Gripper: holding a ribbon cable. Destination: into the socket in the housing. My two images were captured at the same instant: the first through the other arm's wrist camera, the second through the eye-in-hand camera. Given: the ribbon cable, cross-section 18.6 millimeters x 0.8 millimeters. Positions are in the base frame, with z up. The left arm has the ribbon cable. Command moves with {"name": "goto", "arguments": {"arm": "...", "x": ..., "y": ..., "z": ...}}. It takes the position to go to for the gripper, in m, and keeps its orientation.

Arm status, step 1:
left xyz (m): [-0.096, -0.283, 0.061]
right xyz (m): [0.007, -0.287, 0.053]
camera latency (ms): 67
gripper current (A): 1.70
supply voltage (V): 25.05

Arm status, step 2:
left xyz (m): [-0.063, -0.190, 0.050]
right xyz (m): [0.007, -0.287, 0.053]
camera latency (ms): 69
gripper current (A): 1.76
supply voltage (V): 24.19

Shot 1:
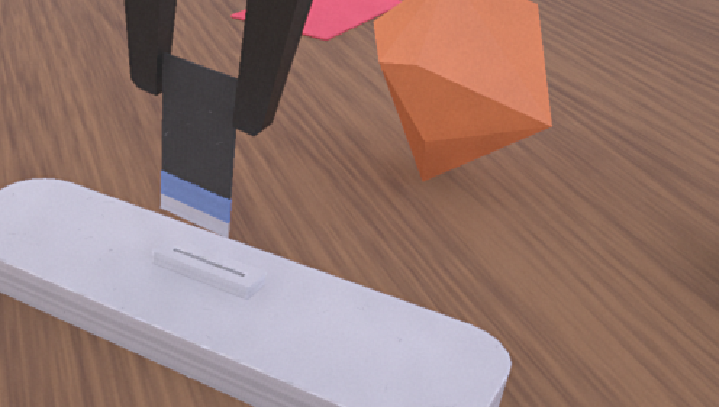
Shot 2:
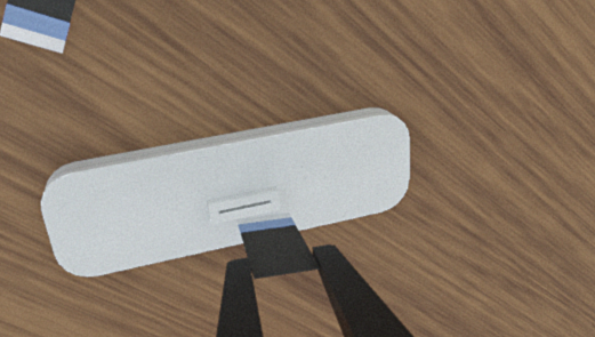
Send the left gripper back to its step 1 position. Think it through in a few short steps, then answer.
Now at [-0.063, -0.190, 0.050]
Move by [-0.033, -0.093, 0.011]
x: -0.063 - 0.033 = -0.096
y: -0.190 - 0.093 = -0.283
z: 0.050 + 0.011 = 0.061
Answer: {"name": "goto", "arguments": {"arm": "left", "x": -0.096, "y": -0.283, "z": 0.061}}
